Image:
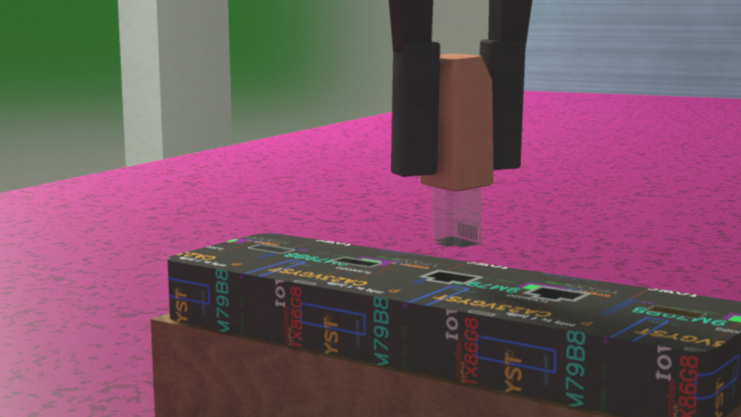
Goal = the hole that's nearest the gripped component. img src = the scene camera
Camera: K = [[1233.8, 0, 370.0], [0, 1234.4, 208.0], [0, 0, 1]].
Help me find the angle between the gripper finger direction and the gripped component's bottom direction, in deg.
3
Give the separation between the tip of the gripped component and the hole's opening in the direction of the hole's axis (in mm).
9.8
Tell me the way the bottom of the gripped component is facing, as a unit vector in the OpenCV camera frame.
[0.04, 0.98, 0.22]
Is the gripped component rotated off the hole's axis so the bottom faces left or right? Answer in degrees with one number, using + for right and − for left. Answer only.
1
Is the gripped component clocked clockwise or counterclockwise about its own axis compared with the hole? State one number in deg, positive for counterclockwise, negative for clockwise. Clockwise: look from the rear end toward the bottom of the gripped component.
-18
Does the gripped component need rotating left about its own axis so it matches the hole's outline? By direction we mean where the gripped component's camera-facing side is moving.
no
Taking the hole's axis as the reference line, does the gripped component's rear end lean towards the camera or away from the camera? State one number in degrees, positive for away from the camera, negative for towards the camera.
-2
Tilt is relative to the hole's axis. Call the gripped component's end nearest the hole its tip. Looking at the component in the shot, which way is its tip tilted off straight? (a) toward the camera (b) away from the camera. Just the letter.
b
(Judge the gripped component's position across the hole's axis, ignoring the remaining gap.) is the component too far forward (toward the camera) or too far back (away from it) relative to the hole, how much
too far forward, 2.4 mm
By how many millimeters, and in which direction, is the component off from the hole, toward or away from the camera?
2.4 mm toward the camera
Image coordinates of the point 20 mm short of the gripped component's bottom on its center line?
(455, 164)
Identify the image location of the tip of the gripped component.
(457, 241)
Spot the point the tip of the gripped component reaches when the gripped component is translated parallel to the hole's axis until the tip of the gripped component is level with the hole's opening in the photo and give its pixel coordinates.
(457, 279)
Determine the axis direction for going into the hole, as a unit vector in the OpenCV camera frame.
[0.01, 0.98, 0.18]
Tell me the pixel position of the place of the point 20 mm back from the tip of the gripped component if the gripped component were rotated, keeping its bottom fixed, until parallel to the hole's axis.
(457, 164)
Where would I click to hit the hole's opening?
(451, 277)
